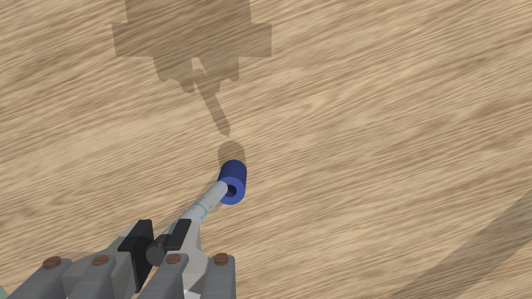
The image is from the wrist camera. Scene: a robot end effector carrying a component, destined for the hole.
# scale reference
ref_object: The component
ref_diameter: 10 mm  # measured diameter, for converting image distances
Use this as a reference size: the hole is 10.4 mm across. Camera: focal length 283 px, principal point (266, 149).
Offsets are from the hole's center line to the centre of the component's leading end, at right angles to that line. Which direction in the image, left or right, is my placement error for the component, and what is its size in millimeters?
Left, 4.1 mm
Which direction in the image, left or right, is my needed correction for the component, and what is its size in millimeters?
Right, 4.1 mm
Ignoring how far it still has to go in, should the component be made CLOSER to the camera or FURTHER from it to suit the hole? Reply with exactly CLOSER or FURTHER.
FURTHER
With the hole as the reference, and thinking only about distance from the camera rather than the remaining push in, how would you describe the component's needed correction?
Further from the camera
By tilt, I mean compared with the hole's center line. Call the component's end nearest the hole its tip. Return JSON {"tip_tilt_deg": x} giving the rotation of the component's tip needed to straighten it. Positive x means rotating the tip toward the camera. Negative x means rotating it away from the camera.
{"tip_tilt_deg": 2.9}
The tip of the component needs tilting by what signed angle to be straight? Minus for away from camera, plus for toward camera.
+2.9°
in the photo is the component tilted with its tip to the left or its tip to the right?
right
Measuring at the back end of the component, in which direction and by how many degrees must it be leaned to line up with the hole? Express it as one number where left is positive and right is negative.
-11.1°
